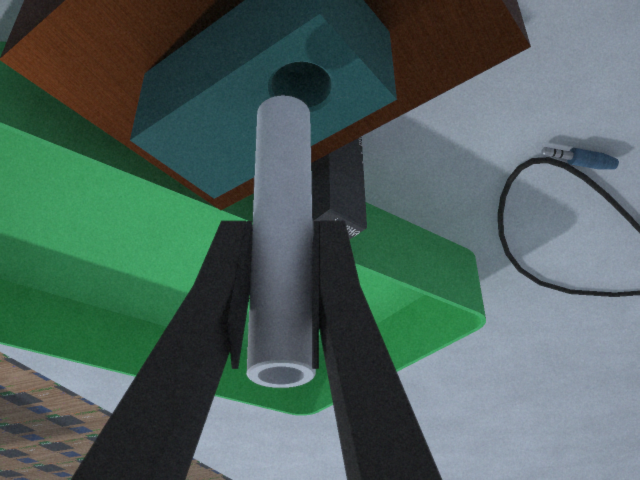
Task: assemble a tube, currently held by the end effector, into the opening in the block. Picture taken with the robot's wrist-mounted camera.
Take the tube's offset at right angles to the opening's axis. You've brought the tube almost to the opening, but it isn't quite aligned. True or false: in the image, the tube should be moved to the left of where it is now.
False
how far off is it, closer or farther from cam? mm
closer, 0.7 mm
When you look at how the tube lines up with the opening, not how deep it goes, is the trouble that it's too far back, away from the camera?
No
